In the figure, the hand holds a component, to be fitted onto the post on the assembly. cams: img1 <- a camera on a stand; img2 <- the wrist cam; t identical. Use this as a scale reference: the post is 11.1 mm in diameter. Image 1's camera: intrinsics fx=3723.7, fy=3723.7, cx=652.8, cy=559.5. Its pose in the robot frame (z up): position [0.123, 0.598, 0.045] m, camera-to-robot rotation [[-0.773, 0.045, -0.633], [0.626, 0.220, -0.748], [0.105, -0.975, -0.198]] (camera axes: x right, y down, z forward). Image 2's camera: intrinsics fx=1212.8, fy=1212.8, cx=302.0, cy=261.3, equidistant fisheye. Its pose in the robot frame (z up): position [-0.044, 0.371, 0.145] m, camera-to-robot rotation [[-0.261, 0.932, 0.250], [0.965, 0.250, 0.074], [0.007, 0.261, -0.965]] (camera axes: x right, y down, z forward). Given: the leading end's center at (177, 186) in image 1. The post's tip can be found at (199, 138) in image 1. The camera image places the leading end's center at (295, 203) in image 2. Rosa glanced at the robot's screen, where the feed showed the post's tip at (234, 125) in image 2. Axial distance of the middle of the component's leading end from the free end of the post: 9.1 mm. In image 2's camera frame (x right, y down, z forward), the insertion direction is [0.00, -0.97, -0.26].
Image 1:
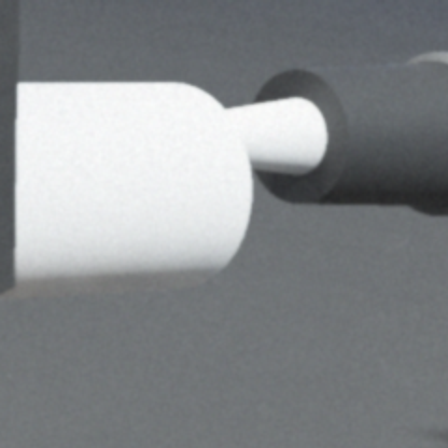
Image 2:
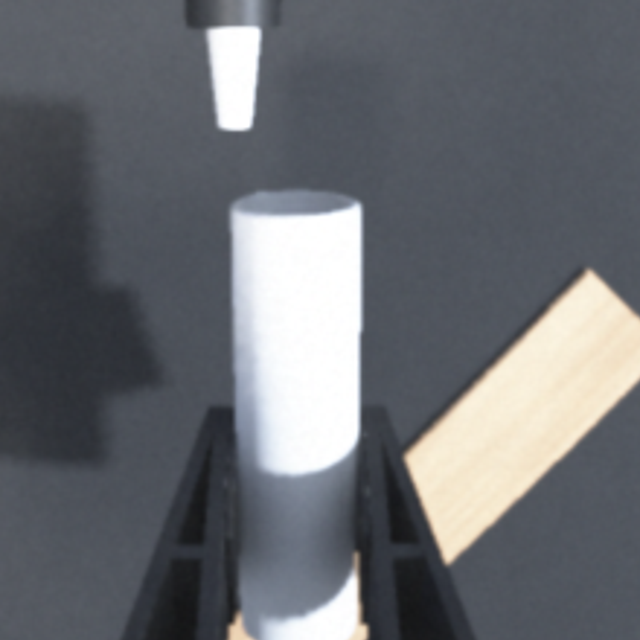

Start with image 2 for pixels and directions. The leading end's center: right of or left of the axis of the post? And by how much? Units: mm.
Right, 6.5 mm

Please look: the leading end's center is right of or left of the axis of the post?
Right

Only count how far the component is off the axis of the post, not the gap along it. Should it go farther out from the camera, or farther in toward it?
Farther in toward the camera, 2.2 mm.

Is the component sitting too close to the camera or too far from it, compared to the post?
Too far
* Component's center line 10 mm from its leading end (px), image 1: (75, 189)
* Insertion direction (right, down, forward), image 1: [0.58, -0.10, 0.81]
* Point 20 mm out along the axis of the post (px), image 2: (237, 305)
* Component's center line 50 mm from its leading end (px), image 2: (297, 599)
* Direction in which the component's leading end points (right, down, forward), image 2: [0.00, -0.97, -0.26]
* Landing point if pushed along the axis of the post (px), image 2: (295, 121)
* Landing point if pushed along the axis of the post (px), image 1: (264, 184)
